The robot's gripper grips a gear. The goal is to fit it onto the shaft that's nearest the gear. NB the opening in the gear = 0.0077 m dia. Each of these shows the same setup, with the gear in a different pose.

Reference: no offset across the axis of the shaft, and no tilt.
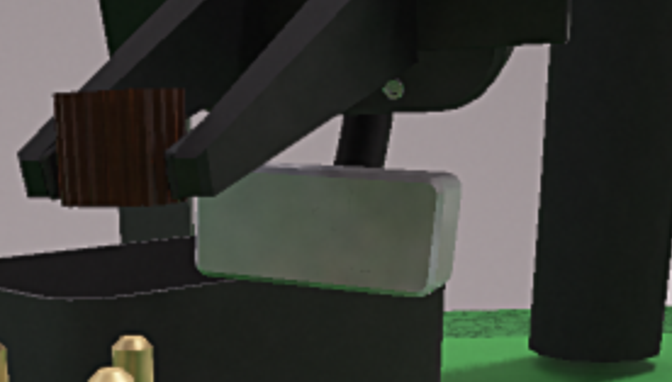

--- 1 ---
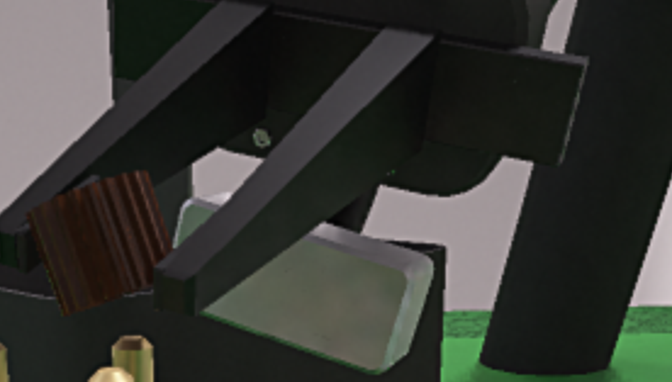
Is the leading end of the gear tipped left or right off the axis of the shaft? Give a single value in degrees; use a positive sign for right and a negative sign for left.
17
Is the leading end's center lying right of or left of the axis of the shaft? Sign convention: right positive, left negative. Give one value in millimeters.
-1
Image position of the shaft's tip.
(131, 337)

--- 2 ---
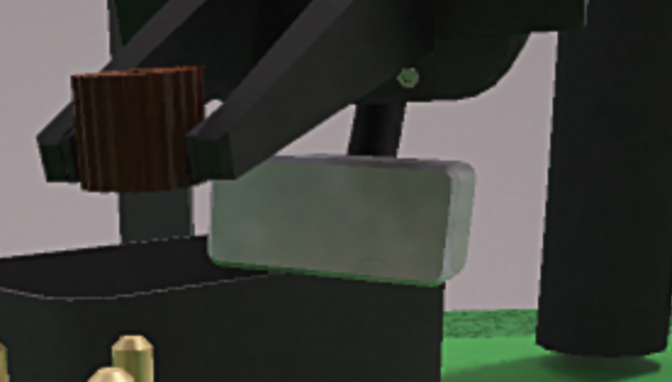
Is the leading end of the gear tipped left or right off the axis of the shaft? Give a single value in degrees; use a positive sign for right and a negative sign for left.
1
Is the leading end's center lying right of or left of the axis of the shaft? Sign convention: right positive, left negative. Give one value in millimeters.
4
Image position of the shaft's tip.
(131, 337)

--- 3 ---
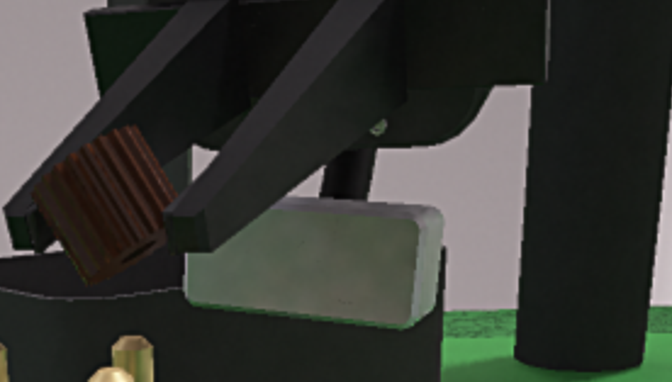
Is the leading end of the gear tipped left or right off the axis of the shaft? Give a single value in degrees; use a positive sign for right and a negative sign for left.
29
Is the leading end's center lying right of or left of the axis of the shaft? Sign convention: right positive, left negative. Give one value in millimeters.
2
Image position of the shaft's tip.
(131, 337)

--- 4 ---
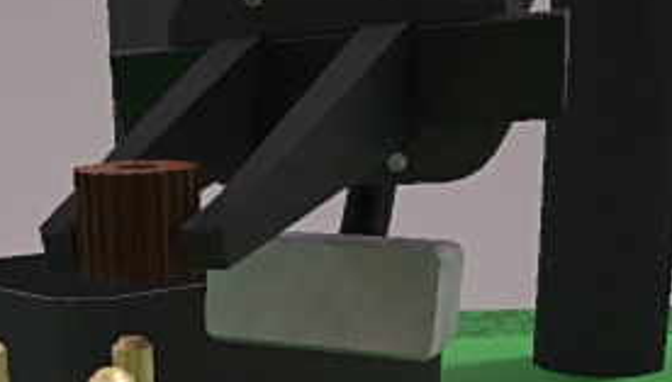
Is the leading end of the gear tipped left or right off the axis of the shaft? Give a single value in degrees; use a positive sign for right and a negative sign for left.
0
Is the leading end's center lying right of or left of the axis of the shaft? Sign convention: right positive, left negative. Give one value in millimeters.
2
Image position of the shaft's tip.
(131, 337)
